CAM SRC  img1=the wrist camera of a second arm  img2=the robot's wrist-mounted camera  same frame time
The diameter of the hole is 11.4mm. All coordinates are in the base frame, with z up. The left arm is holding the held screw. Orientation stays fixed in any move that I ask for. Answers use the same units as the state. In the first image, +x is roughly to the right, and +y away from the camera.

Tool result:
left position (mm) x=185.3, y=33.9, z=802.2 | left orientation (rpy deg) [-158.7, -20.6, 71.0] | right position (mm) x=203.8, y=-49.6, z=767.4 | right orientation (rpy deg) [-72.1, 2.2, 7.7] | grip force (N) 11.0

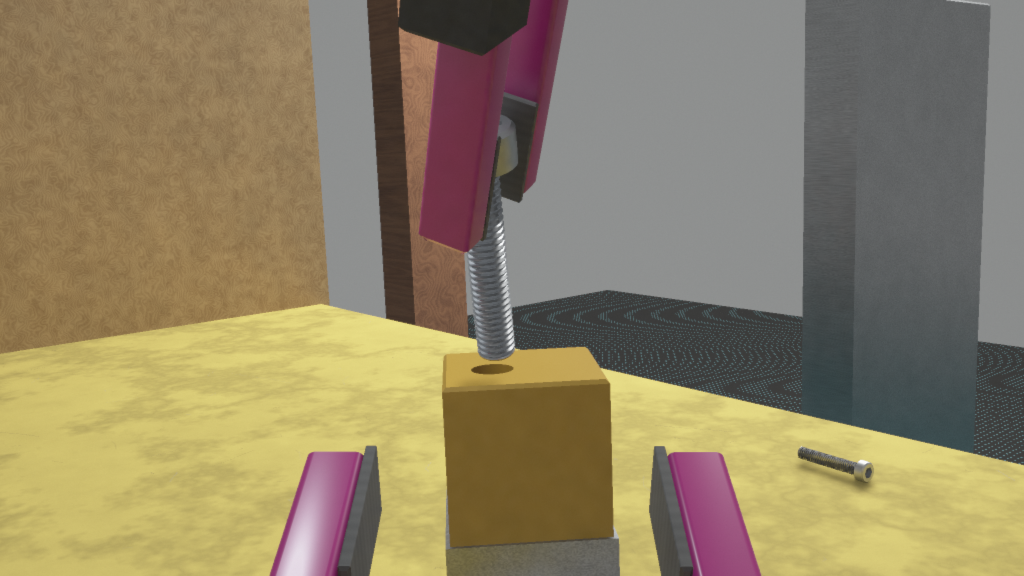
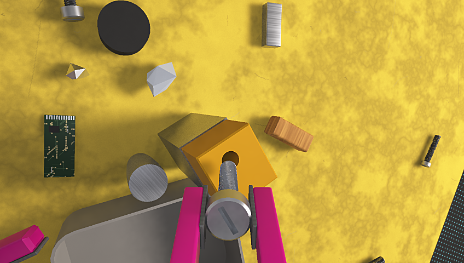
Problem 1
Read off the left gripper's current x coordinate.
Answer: 185.3
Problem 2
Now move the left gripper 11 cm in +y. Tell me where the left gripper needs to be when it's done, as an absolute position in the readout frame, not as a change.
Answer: x=185.3, y=143.9, z=802.2
